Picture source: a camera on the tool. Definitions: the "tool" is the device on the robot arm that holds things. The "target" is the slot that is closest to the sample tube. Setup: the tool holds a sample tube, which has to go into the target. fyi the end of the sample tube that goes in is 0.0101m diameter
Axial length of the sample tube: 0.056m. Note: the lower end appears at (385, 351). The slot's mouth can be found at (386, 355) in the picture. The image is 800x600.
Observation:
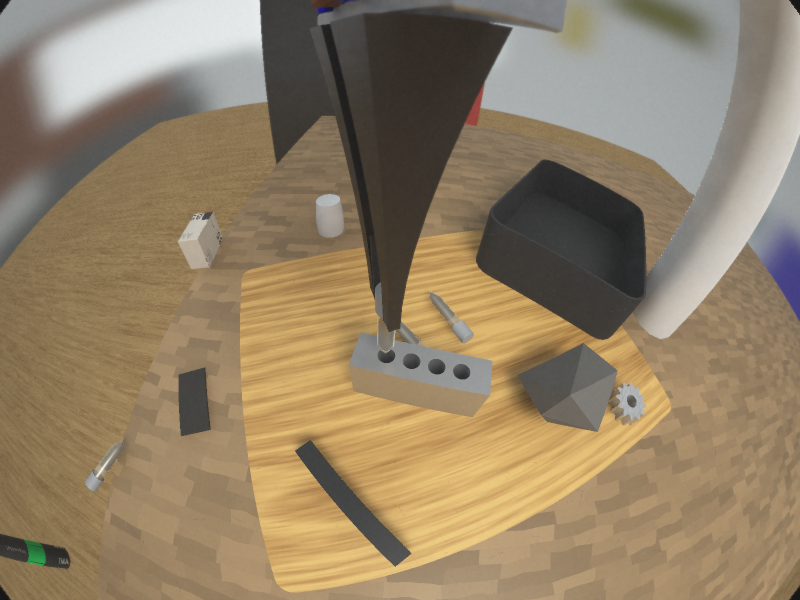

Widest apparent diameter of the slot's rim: 18 px
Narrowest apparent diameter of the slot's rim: 15 px
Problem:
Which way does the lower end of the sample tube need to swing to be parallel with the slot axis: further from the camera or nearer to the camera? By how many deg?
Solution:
0.2° further
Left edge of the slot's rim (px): (377, 355)
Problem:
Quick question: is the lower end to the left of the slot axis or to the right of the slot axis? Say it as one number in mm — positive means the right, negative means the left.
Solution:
-1
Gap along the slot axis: 3 mm
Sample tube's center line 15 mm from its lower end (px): (385, 338)
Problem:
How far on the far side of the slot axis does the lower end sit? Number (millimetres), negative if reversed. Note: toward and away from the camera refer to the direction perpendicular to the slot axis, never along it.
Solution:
1
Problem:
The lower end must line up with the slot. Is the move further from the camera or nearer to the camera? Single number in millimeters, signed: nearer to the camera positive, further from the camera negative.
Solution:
1
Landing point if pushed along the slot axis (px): (385, 354)
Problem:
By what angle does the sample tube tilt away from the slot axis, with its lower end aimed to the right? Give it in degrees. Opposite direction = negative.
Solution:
0.0
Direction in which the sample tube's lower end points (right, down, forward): [-0.06, 0.65, 0.76]
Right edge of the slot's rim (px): (395, 355)
